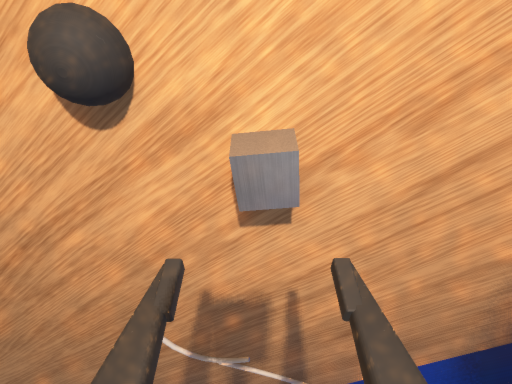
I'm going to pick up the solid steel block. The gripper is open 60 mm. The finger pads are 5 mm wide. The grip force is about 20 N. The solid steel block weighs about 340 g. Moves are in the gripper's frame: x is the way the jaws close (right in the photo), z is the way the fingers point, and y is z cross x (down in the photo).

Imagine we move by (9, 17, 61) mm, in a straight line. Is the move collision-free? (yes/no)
yes

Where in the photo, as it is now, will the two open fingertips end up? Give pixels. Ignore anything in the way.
(221, 197) and (321, 196)

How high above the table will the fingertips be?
31 mm
